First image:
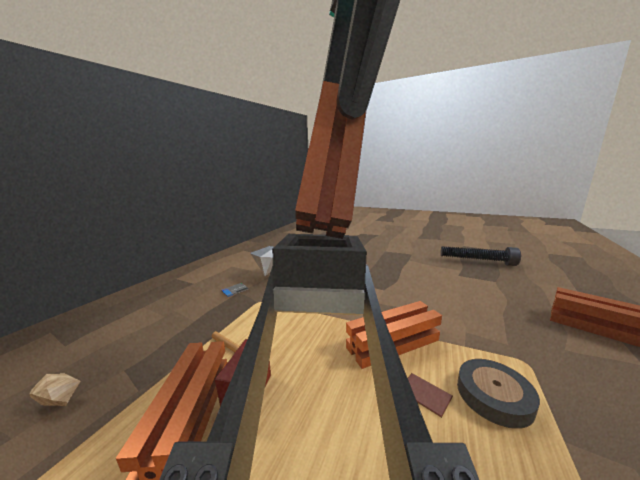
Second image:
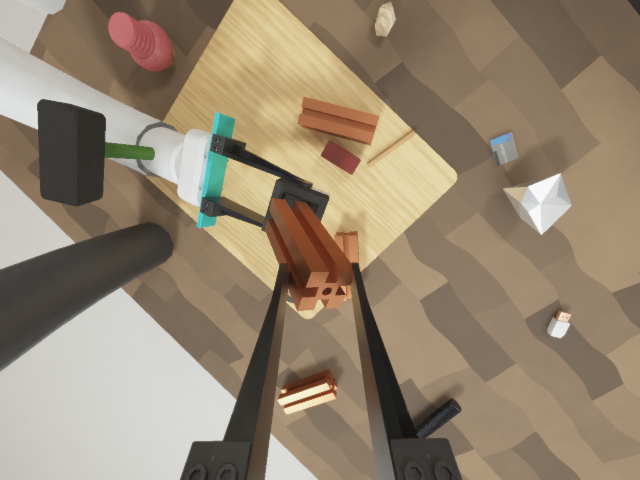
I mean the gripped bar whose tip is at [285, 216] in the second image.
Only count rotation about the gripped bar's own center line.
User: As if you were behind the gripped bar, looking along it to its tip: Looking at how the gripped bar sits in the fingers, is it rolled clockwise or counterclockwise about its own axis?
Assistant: clockwise
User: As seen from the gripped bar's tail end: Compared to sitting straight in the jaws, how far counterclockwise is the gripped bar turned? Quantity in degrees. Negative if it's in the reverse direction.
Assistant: -19
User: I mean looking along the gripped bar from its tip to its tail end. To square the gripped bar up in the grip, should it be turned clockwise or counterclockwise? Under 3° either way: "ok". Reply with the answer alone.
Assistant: clockwise
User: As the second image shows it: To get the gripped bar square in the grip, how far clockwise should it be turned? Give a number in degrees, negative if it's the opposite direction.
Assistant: -19
